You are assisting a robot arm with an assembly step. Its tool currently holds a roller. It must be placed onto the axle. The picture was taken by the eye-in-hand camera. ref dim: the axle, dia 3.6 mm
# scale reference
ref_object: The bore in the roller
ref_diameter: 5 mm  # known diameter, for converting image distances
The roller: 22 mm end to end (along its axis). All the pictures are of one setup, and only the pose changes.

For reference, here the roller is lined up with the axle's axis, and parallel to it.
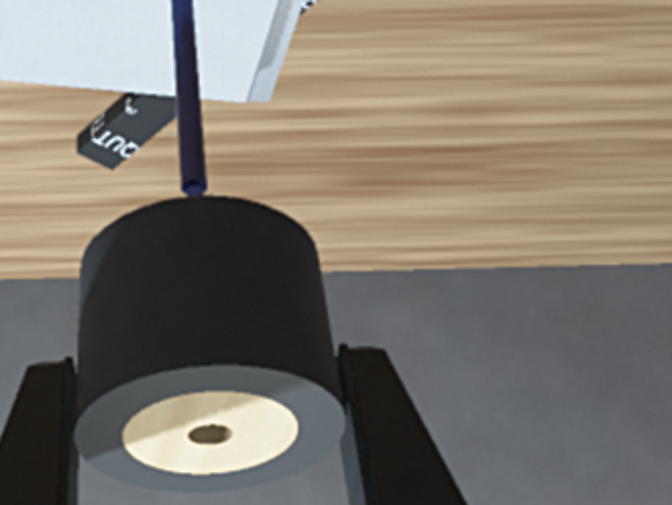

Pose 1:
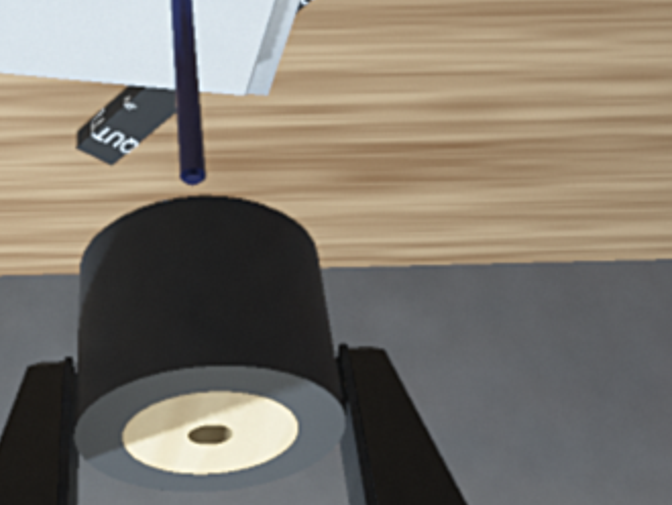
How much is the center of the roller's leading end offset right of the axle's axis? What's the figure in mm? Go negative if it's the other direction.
0.0
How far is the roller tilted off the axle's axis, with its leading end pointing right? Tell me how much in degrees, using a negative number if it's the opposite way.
-0.1
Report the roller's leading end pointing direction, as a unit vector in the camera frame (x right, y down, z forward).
[-0.05, -0.70, 0.71]

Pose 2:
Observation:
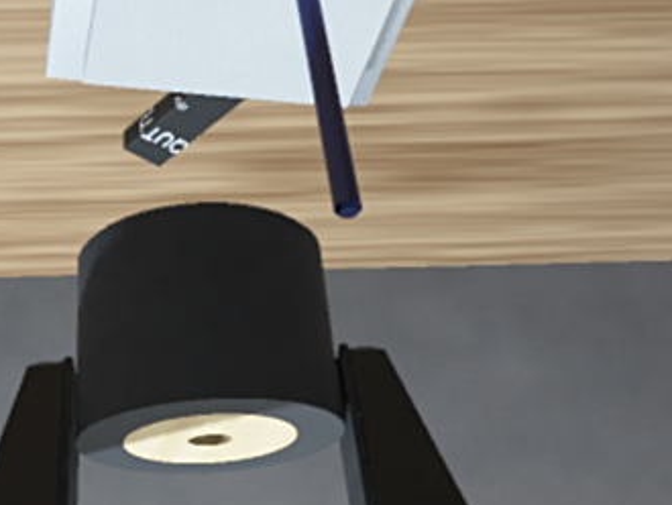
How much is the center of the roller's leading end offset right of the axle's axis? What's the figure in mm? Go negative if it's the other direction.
-18.6
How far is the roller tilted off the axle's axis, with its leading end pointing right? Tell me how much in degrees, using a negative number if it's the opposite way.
1.0
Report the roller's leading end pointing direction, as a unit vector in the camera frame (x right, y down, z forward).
[-0.05, -0.82, 0.57]

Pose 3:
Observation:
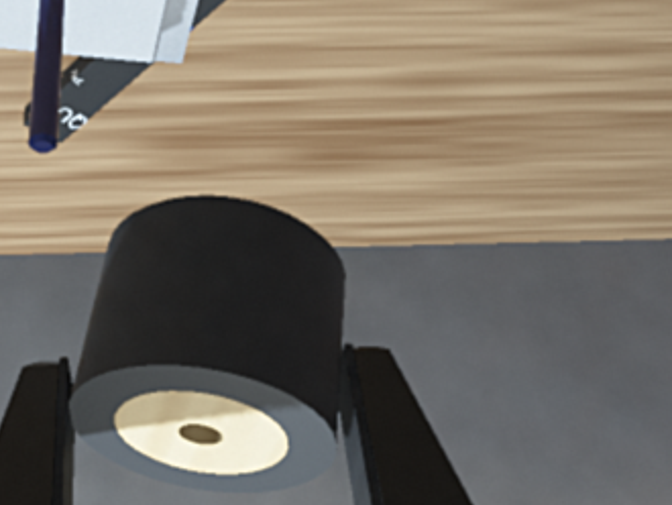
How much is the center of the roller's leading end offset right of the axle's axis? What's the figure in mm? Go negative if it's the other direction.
21.9
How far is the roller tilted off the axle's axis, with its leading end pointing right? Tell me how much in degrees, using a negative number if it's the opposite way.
11.4
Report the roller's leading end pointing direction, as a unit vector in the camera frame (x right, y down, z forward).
[0.15, -0.71, 0.69]

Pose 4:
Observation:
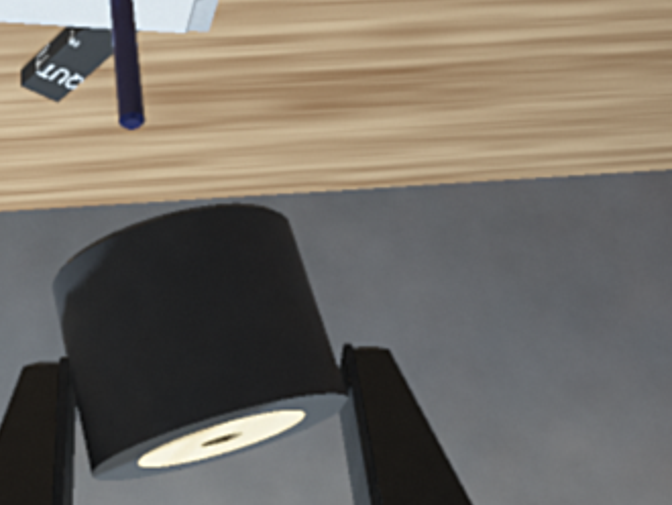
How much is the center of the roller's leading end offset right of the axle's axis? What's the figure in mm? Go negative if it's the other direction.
3.3
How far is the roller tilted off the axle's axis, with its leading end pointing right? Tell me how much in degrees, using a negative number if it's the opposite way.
-9.1
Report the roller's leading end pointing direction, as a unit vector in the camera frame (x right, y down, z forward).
[-0.26, -0.84, 0.47]

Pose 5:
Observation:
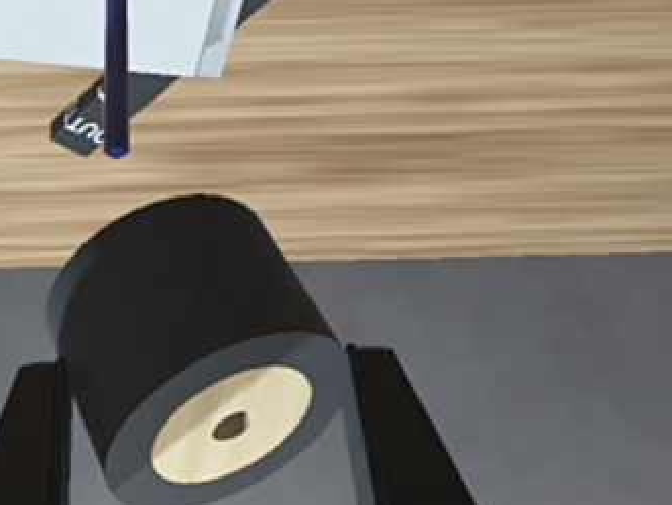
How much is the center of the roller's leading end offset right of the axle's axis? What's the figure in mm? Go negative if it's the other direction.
5.0
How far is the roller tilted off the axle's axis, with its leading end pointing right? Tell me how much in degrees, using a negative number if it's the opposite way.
-20.2
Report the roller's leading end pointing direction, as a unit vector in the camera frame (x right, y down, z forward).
[-0.39, -0.58, 0.72]

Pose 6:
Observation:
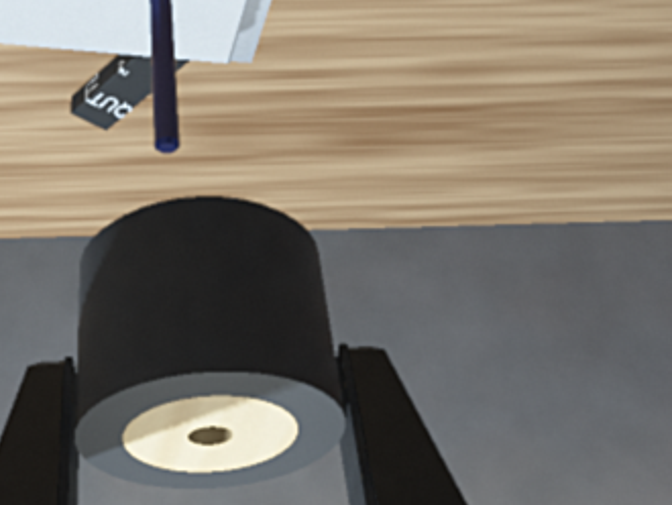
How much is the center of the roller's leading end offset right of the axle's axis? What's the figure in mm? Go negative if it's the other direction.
3.3
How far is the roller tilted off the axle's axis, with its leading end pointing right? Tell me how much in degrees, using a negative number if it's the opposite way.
0.0
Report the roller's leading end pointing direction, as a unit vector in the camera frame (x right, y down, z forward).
[-0.05, -0.73, 0.69]

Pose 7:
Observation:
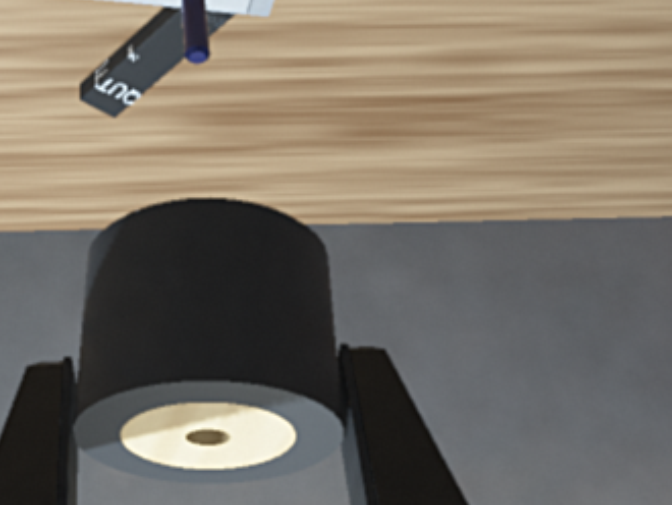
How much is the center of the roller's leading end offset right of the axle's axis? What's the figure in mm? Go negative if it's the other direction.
-0.7
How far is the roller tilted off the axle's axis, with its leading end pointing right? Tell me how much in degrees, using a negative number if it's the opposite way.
3.6
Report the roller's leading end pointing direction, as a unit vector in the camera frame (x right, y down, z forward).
[0.01, -0.76, 0.65]
